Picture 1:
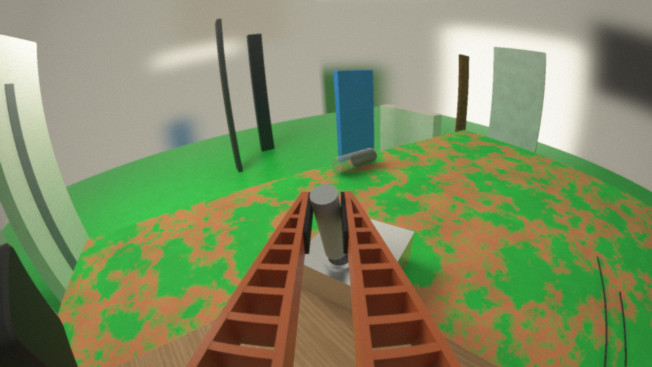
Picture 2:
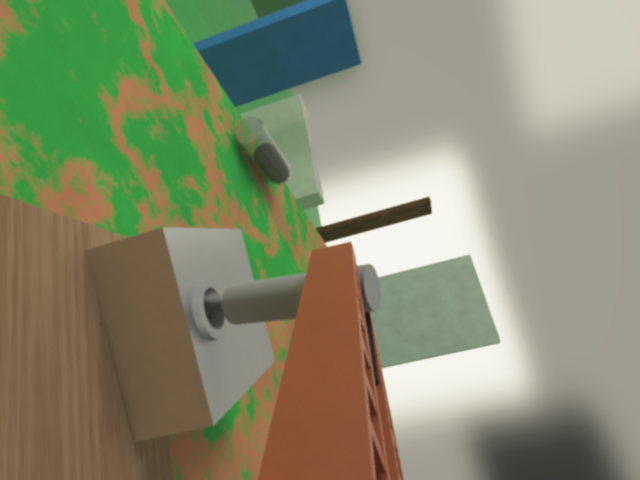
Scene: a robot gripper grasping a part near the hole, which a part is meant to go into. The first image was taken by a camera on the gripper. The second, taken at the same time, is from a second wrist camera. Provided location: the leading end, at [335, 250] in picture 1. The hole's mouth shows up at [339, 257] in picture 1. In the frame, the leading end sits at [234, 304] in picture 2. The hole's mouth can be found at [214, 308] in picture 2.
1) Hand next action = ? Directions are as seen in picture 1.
Swing the part's rear end 4° right and 15° to the far side, pivoting on its leading end. Shift the part 2 mm right and 4 mm to the far side. Then slide it straight in.
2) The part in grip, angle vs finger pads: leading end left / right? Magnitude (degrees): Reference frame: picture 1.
right, 7°
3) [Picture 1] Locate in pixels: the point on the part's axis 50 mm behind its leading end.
[324, 198]
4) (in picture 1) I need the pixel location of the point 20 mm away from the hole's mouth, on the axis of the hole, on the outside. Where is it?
[338, 235]
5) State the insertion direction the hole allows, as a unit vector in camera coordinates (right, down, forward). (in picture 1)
[0.07, 0.89, 0.45]
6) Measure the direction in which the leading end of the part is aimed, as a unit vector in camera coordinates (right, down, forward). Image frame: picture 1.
[0.14, 0.73, 0.67]
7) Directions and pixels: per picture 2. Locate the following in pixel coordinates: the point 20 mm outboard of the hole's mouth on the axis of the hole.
[263, 296]
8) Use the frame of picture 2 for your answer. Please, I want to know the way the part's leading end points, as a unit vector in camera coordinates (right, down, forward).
[-0.89, 0.16, 0.43]
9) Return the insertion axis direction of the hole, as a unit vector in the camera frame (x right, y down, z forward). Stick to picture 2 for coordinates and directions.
[-0.95, 0.26, 0.17]
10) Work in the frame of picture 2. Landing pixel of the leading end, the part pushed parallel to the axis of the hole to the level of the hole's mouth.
[209, 310]
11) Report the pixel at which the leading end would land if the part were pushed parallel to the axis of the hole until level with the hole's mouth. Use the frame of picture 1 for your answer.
[336, 261]
